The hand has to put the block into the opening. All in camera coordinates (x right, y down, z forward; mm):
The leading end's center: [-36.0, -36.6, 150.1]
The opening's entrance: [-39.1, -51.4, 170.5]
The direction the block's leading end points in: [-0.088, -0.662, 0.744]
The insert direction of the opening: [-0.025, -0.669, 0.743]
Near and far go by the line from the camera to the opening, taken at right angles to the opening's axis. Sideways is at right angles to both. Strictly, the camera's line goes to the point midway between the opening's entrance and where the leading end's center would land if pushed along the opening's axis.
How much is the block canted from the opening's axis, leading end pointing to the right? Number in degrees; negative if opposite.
-3
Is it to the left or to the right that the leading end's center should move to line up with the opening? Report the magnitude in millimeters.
Left, 1.1 mm
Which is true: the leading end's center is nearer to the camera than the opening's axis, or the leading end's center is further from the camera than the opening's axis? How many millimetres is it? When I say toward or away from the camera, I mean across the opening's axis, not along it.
Nearer, 3.5 mm
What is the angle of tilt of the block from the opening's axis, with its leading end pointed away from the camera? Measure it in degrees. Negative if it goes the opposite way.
2
